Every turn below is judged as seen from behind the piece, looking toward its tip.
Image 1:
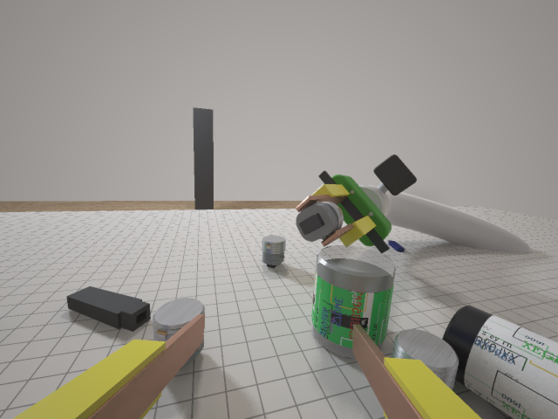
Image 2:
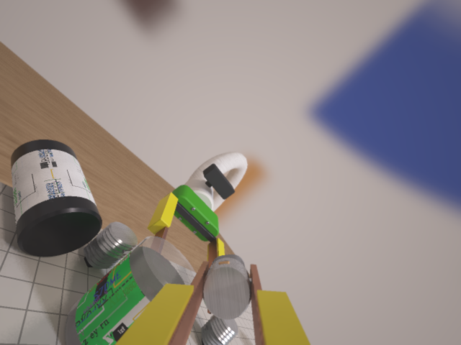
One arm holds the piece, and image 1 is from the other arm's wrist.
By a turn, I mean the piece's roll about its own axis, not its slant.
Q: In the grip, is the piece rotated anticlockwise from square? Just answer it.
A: yes
